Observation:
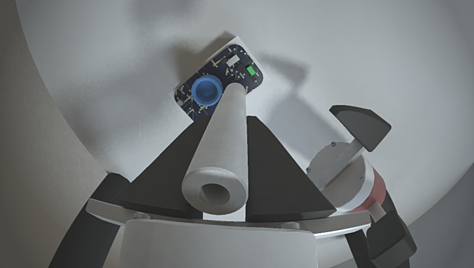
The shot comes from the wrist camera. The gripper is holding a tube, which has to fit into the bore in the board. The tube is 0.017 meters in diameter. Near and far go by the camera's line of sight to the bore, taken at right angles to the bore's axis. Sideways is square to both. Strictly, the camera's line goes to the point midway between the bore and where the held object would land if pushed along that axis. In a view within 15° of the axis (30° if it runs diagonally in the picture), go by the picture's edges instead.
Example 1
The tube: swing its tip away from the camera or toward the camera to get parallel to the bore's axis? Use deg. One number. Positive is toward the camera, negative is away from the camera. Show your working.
If it were straight, the tube would be seen about 14° from end-on
It's seen about 13° from end-on
Its back end leans 14 - 13 = 1° toward the camera, so its tip points away from the camera
=> 1

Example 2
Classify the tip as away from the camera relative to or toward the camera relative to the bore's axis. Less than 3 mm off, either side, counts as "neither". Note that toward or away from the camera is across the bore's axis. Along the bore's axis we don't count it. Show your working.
Tip at x=235, y=92, bore at x=205, y=91
Gap along the axis ≈ 6.9 mm
Pushed straight in, it lands at x=235, y=90
Its miss has a component of 13.5 px toward the camera
Scale that way ≈ 1.12 px/mm
Offset = 13.5 / 1.12 = 12.1 mm
=> toward

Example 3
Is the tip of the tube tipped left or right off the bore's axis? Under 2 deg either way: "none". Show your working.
Tip at x=235, y=92
50 mm back along its center line: x=230, y=112
If it were straight, that would be at x=231, y=114
The difference has a component of 1.9 px left
At about 1.78 px/mm, that's 1.9 / 1.78 = 1.1 mm
Its back end leans asin(1.1 / 50) = 1° that way, so its tip points right
=> none

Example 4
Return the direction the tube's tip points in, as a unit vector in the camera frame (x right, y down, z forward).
[0.03, -0.44, 0.90]

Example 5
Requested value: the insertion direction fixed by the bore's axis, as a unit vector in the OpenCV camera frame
[0.02, -0.46, 0.89]
